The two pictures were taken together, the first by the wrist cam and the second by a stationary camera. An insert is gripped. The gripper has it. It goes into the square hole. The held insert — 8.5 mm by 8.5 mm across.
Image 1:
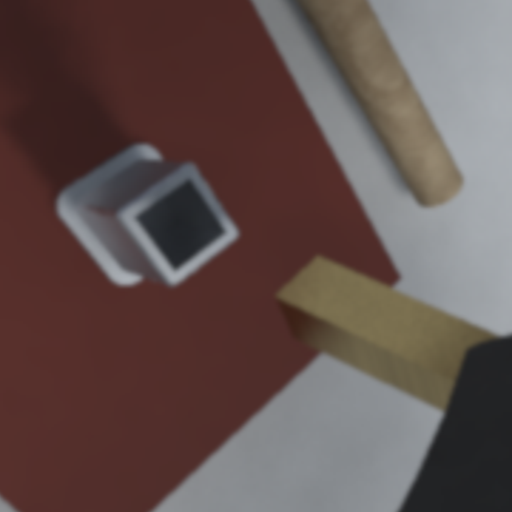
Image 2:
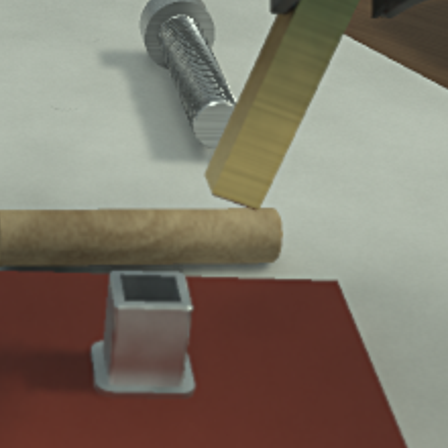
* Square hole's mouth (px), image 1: (182, 225)
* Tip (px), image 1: (303, 296)
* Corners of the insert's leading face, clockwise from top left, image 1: (275, 295), (314, 259), (329, 297), (292, 332)
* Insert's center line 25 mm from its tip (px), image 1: (448, 364)
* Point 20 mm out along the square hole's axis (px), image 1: (257, 240)
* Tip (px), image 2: (230, 194)
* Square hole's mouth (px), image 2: (150, 288)
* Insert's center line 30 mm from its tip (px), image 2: (310, 23)
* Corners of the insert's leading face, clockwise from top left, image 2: (205, 178), (247, 193), (255, 210), (212, 195)
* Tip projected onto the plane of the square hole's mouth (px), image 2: (218, 283)
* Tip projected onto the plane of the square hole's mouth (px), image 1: (241, 279)

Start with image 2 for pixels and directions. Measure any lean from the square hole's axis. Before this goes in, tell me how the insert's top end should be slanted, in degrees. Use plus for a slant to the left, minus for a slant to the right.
+17°

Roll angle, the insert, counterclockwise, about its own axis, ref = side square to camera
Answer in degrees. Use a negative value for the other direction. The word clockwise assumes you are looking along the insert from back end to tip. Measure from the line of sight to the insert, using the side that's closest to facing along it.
17

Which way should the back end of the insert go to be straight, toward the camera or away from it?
Toward the camera, by 7°.

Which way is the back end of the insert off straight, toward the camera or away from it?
Away from the camera, by 7°.

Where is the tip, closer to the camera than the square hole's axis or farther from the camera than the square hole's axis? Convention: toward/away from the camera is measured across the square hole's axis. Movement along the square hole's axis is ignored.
Farther
